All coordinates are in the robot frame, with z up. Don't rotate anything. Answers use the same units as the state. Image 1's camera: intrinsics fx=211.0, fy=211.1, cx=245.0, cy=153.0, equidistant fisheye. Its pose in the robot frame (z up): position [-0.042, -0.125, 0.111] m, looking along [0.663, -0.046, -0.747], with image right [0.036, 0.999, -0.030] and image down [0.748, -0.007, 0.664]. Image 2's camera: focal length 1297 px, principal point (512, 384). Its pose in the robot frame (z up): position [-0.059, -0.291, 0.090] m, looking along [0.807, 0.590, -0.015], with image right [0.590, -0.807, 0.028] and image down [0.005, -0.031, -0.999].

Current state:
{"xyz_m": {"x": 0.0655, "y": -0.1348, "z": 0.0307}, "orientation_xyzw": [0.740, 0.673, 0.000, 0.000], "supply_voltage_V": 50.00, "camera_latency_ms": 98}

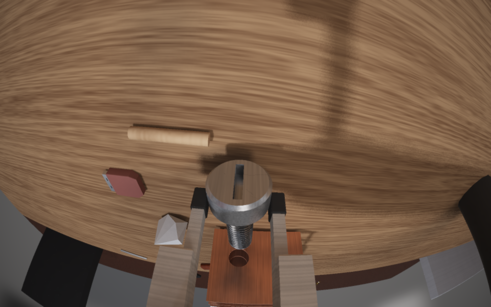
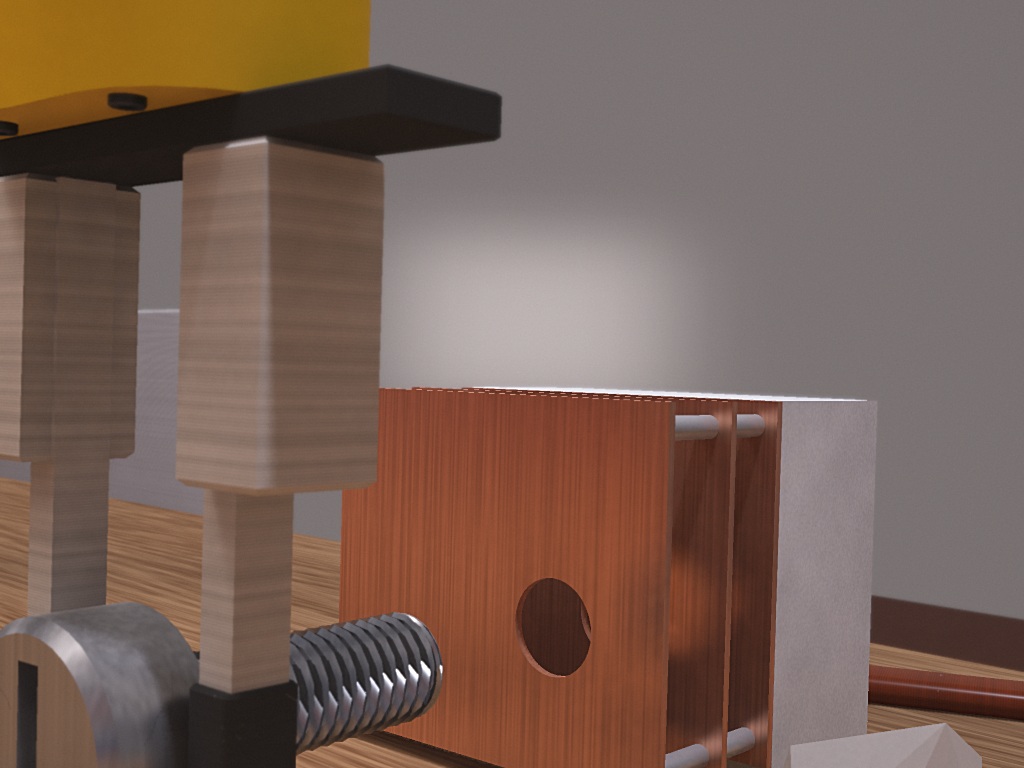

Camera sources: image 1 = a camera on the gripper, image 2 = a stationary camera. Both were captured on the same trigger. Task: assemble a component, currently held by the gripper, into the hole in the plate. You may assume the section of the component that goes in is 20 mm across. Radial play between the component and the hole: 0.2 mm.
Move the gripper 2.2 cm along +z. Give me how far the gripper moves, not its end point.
{"x": 0.0000, "y": 0.0000, "z": 0.0220}
